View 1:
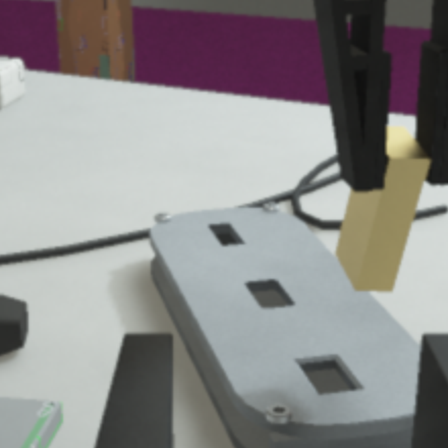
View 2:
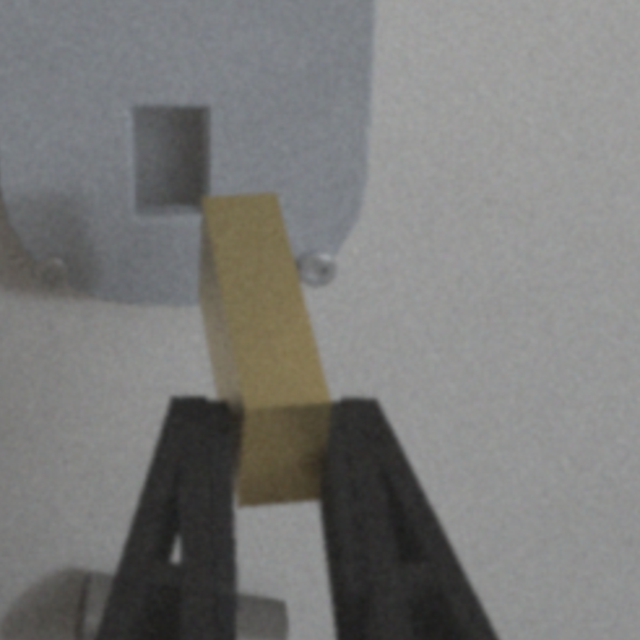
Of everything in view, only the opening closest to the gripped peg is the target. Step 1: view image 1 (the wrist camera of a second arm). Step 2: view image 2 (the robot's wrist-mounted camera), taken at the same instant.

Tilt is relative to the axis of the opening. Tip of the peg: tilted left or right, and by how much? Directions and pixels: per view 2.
Left by 7°
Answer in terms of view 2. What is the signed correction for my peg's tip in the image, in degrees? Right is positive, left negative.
7°
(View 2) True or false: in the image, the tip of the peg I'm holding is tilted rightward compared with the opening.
False
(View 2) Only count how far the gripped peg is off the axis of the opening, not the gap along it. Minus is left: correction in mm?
-7 mm
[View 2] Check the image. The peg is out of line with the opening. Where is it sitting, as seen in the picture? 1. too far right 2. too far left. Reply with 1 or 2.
1
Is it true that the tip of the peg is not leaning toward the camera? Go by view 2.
No
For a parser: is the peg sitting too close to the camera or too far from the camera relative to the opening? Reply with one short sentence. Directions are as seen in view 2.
It is too close to the camera.
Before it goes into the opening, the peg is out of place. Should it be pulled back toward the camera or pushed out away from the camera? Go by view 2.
Pushed out
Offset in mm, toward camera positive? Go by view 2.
2 mm
